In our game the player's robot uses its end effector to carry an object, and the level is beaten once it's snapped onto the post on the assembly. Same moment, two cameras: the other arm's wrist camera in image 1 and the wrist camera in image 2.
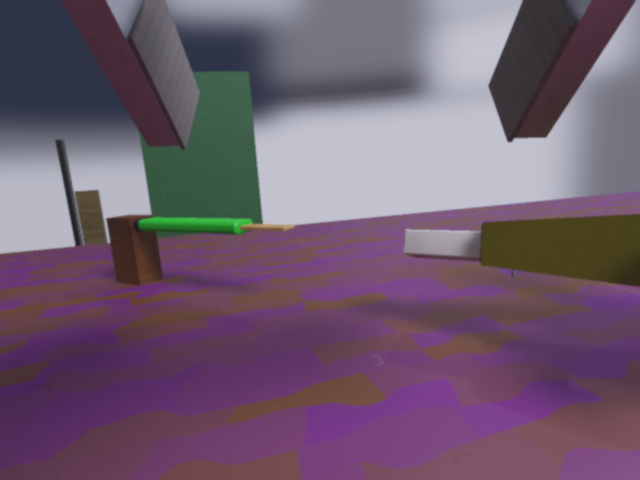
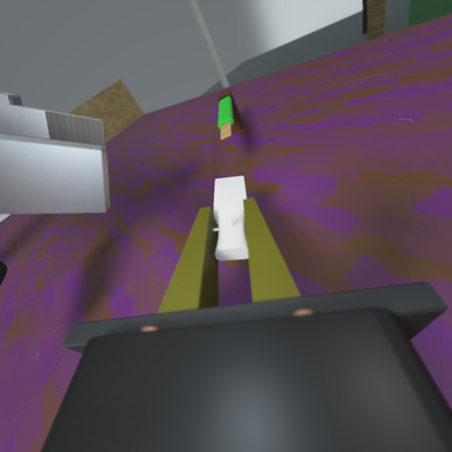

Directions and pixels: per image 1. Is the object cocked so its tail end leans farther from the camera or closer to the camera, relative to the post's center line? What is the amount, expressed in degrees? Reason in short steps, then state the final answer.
If it were straight, the object would be seen about 73° from end-on
It's seen about 73° from end-on
Its tail end leans 73 - 73 = 0°
Answer: 0 degrees
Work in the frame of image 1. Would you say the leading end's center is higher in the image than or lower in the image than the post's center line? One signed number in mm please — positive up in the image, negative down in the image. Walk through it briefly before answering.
Leading end at (410, 244), post at (289, 228)
Gap along the axis ≈ 51.6 mm
Pushed straight on, it lands at (290, 238)
Its miss has a component of 10.8 px down in the image
Scale that way ≈ 2.38 px/mm
Offset = 10.8 / 2.38 = 4.5 mm
Answer: -4.5
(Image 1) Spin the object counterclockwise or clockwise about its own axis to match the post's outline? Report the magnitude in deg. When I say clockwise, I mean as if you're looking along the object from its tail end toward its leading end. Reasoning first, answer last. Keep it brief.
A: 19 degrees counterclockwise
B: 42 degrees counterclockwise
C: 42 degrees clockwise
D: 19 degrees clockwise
Across its leading end, its midline runs from (409, 255) to (411, 232)
Matched to the post, that would run from (410, 255) to (409, 232)
So it's rolled about 19° clockwise
Answer: A
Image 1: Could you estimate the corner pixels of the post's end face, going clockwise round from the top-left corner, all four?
(284, 228), (294, 225), (294, 228), (284, 231)
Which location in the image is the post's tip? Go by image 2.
(226, 137)
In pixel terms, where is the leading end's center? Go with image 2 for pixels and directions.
(230, 184)
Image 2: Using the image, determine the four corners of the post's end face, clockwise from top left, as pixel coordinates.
(220, 138), (230, 133), (231, 135), (221, 140)
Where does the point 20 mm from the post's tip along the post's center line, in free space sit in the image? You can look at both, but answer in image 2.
(226, 149)
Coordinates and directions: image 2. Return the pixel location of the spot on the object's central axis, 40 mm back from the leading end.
(232, 242)
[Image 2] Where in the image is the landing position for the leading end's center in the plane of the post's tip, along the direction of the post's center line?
(228, 143)
